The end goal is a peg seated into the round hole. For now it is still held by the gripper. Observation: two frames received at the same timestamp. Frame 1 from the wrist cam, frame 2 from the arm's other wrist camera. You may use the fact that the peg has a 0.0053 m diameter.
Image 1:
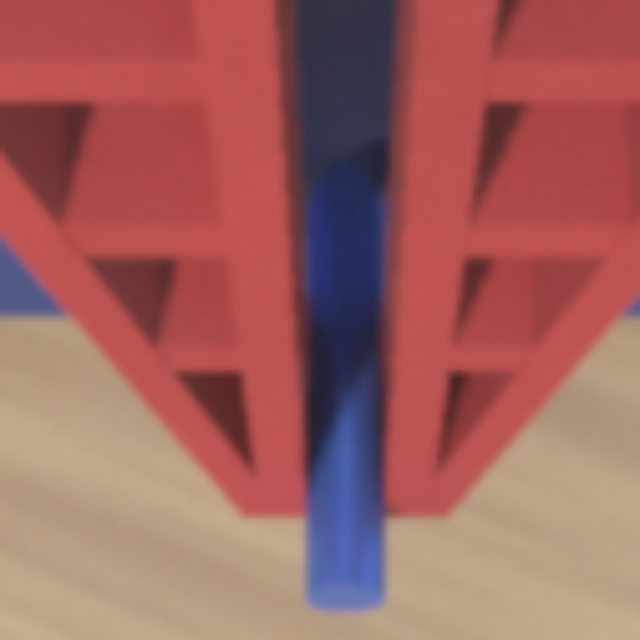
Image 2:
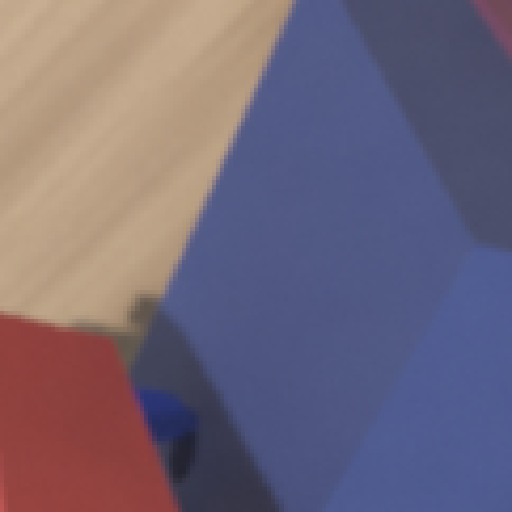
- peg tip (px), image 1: (345, 165)
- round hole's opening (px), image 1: (398, 165)
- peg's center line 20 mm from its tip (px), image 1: (345, 427)
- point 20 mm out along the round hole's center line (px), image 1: (400, 427)
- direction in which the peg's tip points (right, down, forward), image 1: [0.00, -0.95, 0.33]
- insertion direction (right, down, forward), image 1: [0.00, -0.95, 0.32]
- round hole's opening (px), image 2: (183, 449)
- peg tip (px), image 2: (195, 423)
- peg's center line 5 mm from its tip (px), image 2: (149, 415)
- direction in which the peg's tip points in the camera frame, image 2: [0.96, 0.18, 0.22]
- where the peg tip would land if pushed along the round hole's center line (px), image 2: (196, 423)
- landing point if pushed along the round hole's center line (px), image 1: (345, 164)

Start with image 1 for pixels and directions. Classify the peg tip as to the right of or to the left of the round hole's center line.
left

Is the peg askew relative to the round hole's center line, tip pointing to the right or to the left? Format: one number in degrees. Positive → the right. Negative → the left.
0

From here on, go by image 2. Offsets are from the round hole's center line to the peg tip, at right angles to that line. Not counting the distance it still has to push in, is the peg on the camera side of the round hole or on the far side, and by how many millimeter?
On the camera side, 2.4 mm.

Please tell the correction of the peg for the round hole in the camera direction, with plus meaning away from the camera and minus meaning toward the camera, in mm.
+2.4 mm
